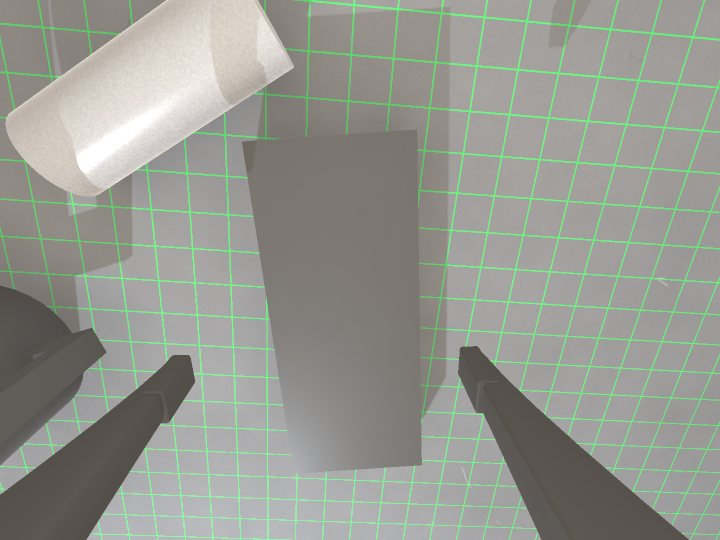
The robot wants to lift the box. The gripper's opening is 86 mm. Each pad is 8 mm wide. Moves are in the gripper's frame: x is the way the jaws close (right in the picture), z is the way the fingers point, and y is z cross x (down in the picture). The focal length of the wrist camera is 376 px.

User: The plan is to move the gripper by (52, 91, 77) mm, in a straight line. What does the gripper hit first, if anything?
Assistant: The box
